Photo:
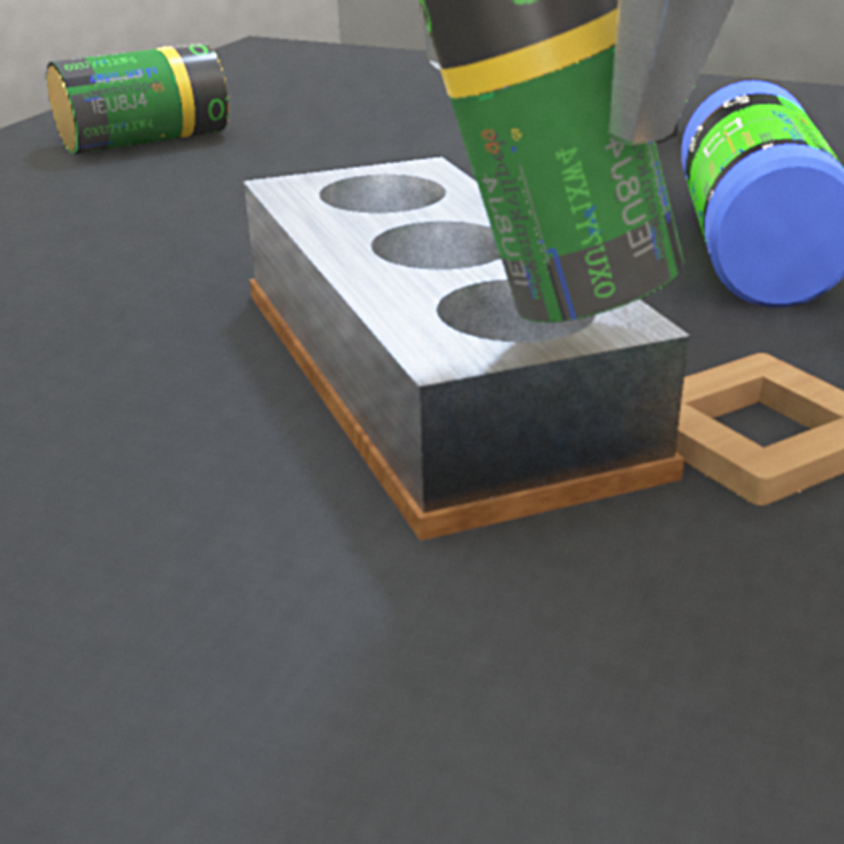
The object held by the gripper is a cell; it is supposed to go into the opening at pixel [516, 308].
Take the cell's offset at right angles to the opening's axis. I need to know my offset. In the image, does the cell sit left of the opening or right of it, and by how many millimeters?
Right of it, 16 mm
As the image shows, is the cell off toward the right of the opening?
Yes
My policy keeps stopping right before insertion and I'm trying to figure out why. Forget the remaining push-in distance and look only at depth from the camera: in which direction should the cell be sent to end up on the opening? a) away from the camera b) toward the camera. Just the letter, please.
a
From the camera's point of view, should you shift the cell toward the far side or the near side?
The far side
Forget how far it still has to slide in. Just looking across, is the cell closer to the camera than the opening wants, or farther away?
closer
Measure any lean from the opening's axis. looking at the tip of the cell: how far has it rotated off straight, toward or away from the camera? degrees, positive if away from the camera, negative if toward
-4°
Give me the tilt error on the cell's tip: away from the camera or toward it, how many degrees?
Toward the camera, 4°
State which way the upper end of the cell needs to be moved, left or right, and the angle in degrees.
Right, 19 degrees
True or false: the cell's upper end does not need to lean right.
false
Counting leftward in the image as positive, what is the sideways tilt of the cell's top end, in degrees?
19°
